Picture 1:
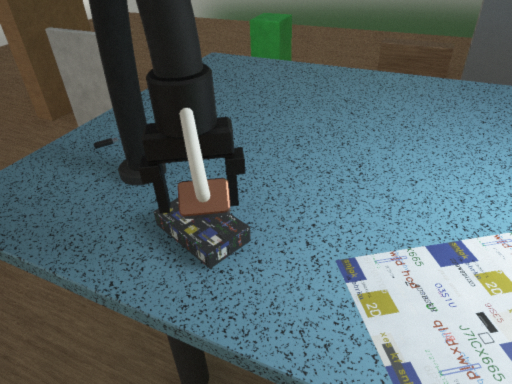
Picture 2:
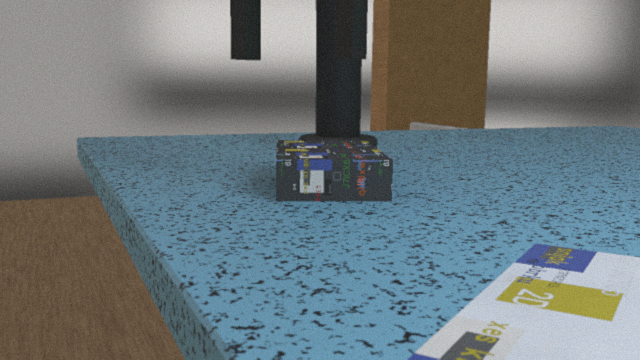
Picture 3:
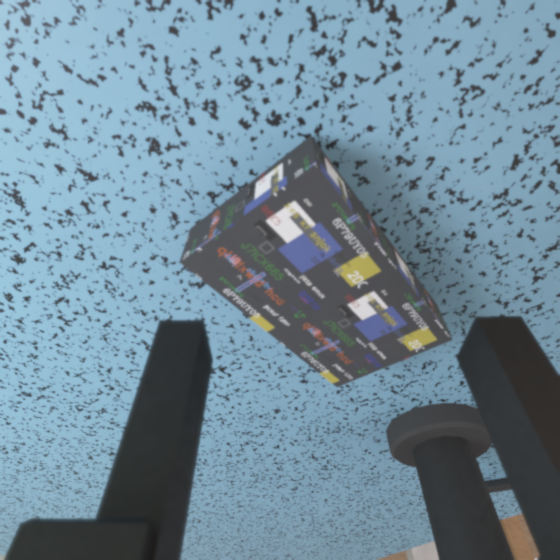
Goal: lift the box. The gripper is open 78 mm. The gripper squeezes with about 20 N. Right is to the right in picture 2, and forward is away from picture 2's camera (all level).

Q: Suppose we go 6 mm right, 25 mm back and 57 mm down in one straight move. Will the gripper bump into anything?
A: No
